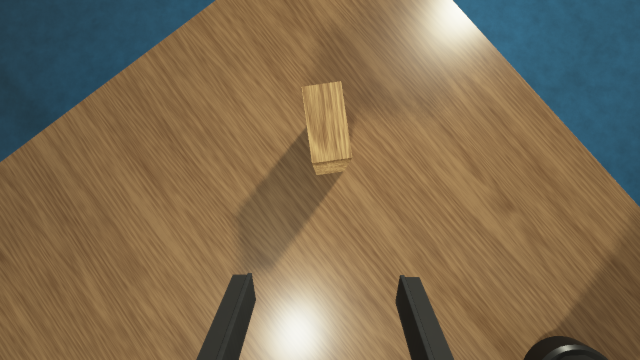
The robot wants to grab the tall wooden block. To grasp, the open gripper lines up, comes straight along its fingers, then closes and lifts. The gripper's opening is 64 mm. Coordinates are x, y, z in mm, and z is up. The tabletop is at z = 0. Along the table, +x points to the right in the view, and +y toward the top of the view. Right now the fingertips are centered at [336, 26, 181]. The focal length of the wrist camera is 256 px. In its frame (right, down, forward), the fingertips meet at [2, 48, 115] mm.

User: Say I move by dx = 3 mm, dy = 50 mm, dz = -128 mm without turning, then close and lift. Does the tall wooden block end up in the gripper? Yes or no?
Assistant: No

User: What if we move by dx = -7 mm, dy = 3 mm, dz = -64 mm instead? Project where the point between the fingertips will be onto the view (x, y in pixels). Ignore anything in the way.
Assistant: [314, 252]

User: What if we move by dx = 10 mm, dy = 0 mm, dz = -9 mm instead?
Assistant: [345, 281]
